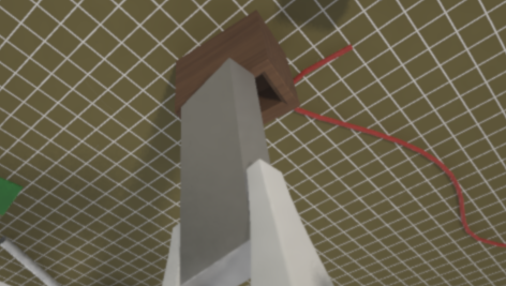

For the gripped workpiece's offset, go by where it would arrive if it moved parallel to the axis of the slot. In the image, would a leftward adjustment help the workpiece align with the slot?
No
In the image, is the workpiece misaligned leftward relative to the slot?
Yes
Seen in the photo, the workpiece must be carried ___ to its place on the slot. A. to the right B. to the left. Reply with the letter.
A
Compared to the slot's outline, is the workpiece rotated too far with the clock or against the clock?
against
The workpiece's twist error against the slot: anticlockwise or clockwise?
The twist error is anticlockwise.
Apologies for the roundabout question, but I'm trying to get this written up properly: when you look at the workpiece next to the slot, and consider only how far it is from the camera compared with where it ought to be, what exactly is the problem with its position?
It's too close to the camera
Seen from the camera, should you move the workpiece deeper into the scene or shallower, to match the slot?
Deeper
